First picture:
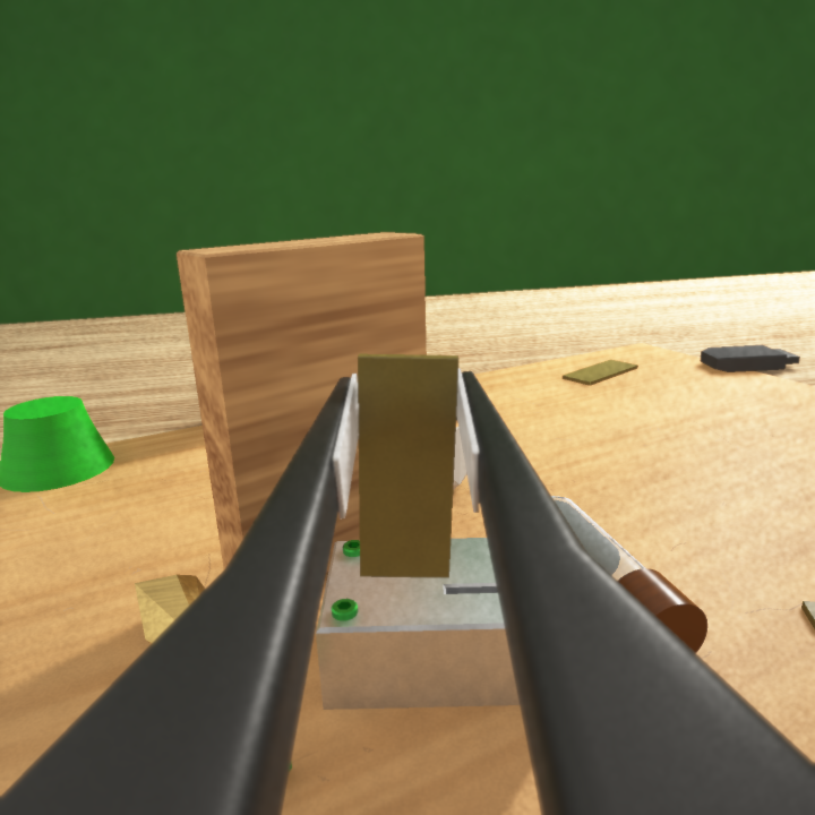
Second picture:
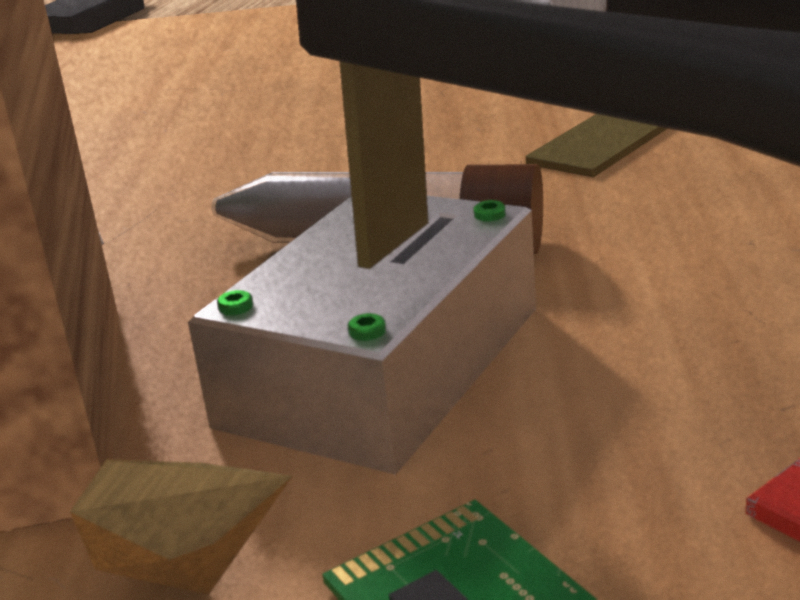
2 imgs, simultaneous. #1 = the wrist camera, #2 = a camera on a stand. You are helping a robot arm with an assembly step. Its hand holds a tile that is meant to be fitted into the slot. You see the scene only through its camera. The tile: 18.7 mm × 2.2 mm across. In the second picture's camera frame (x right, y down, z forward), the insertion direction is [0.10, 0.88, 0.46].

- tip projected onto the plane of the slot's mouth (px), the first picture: (406, 605)
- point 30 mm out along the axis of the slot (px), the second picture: (405, 66)
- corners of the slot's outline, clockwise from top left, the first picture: (445, 585), (530, 583), (533, 590), (446, 592)
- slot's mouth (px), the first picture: (488, 587)
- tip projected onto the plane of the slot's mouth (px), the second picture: (399, 290)
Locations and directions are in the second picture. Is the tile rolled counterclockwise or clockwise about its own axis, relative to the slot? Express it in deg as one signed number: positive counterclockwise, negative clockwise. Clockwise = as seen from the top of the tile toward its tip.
0
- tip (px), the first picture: (404, 574)
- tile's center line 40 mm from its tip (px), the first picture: (407, 395)
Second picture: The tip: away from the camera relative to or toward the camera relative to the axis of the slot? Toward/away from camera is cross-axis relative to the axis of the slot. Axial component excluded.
toward
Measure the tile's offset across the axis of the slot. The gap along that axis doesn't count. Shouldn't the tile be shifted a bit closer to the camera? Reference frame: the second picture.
No
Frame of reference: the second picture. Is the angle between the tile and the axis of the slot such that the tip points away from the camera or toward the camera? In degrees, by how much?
toward, 2 degrees
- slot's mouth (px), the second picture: (421, 237)
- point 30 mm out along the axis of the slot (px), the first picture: (490, 465)
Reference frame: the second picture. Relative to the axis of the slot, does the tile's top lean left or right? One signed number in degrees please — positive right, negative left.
2
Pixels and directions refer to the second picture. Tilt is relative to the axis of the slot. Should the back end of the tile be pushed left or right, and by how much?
Left, 2°
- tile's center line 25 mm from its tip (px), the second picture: (382, 86)
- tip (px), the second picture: (394, 245)
